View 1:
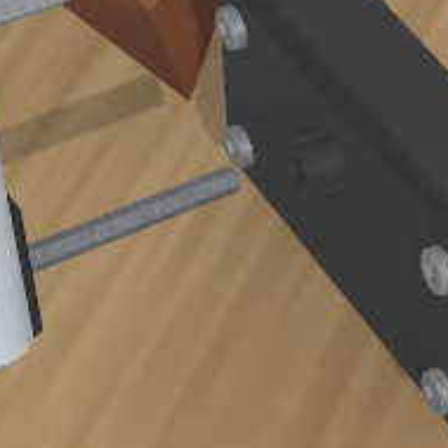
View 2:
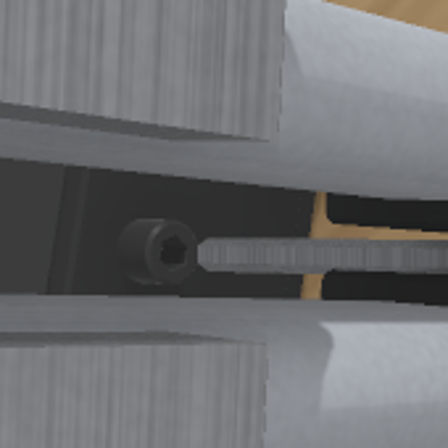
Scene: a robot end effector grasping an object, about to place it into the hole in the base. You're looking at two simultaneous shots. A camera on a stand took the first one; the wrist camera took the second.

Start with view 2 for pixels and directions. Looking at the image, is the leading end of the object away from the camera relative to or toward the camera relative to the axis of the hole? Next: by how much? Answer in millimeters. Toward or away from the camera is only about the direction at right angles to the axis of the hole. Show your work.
View 2: leading end at (207, 254), hole at (174, 252)
View 1: leading end at (235, 177), hole at (296, 172)
Let g be the gap along the axis, d the offset away from view 2's camera, and s the offset downward in view 2
s ≈ -0.1 mm
In view 2 it looks 3.2 mm out along the axis: 0.63 g + 0.77 d = 3.2
In view 1 it looks 7.0 mm out along the axis: 0.94 g + 0.2 d + 0.27 s = 7.0
Solving: g = 8.0 mm, d = -2.4 mm
Final answer: 2.4 mm toward
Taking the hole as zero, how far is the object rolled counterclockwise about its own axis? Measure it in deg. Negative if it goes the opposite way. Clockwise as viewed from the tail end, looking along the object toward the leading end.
8
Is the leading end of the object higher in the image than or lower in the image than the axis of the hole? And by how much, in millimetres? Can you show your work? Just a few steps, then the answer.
Leading end at (207, 254), hole at (174, 252)
Gap along the axis ≈ 8.0 mm
Pushed straight in, it lands at (156, 250)
Its miss has a component of 0.5 px up in the image
Scale that way ≈ 9.51 px/mm
Offset = 0.5 / 9.51 = 0.1 mm
Final answer: 0.1 mm higher
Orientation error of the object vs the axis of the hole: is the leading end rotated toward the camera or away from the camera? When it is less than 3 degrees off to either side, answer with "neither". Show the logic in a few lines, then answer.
If it were straight, the object would be seen about 40° from end-on
It's seen about 41° from end-on
Its tail end leans 41 - 40 = 1° away from the camera, so its leading end points toward the camera
Final answer: neither
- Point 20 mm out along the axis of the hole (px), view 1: (146, 227)
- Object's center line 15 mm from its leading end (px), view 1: (122, 222)
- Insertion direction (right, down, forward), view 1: [0.86, -0.33, 0.39]
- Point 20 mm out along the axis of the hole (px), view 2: (308, 262)
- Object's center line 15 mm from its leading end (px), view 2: (313, 256)
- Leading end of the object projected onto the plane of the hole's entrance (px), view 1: (294, 155)
